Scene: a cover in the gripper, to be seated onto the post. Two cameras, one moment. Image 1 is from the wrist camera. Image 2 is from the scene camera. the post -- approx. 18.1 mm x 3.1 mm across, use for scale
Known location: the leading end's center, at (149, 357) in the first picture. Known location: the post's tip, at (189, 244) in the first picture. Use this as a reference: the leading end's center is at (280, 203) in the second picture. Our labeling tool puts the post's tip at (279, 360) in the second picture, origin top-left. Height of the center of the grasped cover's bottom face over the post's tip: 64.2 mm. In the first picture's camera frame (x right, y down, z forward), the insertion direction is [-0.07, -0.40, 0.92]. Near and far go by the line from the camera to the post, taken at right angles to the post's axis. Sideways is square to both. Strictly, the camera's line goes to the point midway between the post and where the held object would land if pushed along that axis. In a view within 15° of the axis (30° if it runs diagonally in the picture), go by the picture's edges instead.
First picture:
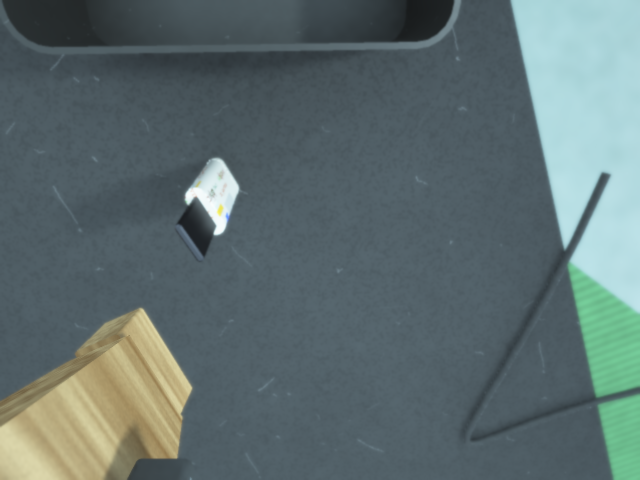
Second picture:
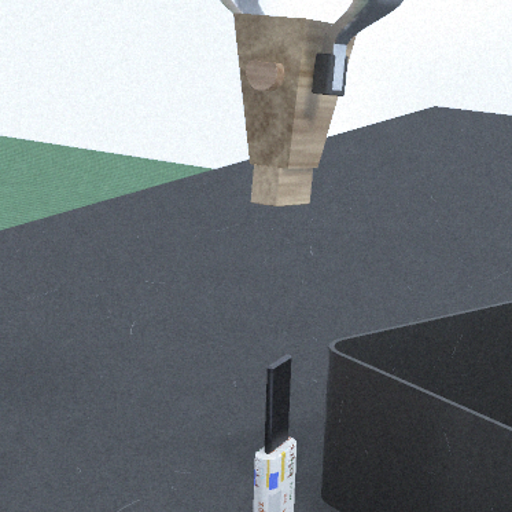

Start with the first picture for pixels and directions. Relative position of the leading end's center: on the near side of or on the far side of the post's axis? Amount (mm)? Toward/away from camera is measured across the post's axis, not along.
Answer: 2.5 mm to the far side
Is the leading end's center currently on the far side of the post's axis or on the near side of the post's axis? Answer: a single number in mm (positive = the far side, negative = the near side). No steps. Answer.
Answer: 2.5
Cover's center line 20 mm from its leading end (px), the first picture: (115, 406)
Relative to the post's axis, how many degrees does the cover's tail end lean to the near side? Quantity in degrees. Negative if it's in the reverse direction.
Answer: 4
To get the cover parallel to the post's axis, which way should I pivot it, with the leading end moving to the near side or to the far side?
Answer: Near side
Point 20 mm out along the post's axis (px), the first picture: (177, 267)
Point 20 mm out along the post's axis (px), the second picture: (281, 312)
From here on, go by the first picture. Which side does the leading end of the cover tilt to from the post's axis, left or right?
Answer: Right
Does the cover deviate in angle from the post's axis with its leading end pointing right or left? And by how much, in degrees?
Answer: 7° right
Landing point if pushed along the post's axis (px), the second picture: (274, 363)
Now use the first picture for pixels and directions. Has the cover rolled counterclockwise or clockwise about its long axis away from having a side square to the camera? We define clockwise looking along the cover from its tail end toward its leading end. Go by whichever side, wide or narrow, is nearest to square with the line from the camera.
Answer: Clockwise
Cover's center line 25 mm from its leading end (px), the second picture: (286, 136)
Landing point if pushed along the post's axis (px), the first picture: (195, 253)
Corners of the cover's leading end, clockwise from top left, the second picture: (249, 202), (283, 200), (310, 203), (277, 206)
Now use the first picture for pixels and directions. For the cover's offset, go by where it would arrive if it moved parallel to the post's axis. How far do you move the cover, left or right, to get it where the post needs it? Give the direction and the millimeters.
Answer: 3.9 mm left
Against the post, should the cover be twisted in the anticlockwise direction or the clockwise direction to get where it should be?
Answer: anticlockwise
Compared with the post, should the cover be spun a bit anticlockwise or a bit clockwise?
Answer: anticlockwise
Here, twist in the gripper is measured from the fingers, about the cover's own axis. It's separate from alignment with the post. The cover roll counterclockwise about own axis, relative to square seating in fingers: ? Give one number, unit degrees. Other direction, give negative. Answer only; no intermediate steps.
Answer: 24
